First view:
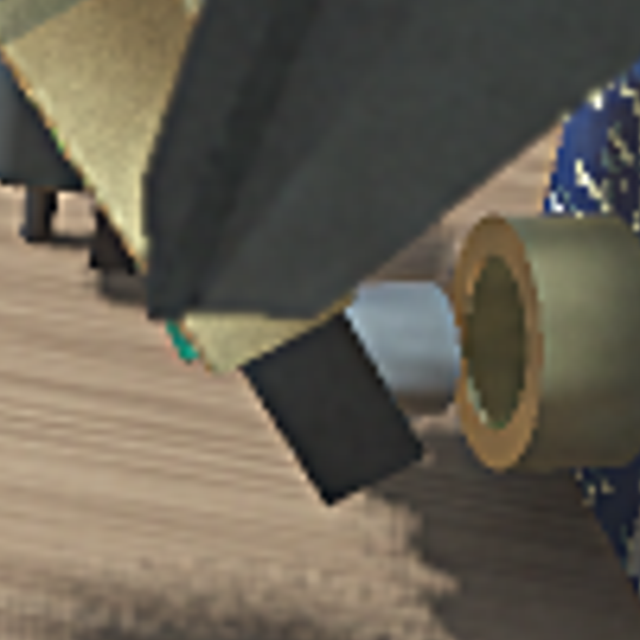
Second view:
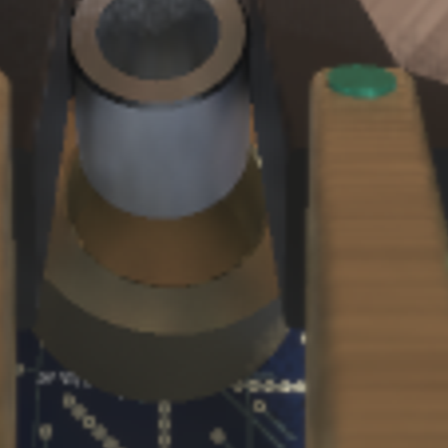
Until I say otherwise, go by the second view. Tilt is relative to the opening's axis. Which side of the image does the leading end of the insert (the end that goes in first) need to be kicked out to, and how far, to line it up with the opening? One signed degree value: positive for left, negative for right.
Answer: 5°

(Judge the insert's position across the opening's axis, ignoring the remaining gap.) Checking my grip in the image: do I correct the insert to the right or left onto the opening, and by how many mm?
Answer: Right, 0.8 mm
